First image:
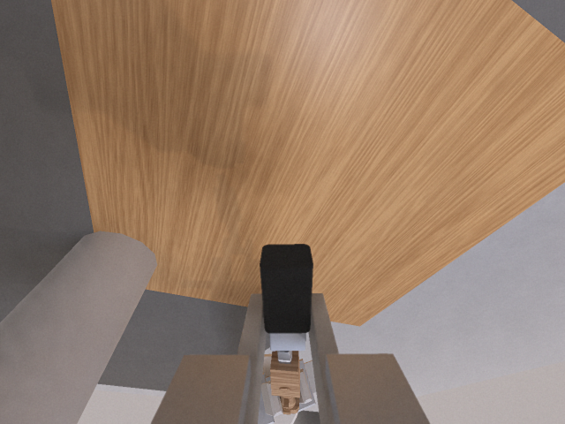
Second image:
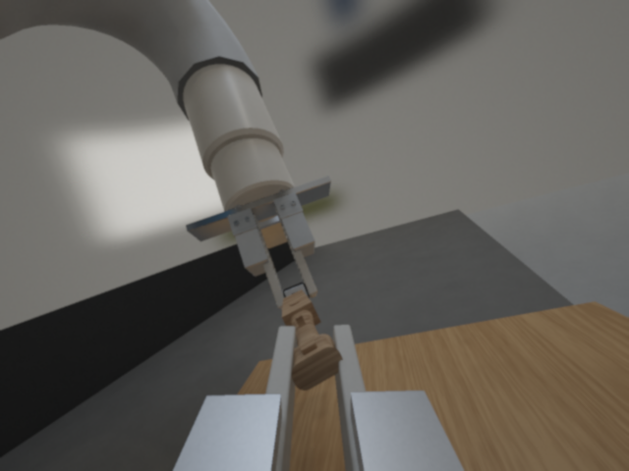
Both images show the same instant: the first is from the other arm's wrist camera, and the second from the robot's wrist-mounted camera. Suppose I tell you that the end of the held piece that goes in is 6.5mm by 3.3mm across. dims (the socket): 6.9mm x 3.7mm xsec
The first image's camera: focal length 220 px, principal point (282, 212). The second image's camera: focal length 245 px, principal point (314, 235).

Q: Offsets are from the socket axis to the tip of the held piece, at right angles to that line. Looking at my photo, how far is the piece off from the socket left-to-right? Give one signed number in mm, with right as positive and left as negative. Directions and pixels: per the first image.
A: -1.5 mm

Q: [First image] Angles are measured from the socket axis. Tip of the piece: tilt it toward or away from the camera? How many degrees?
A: Away, 12.7°

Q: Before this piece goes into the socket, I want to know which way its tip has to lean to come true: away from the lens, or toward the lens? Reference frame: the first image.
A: Away from the lens
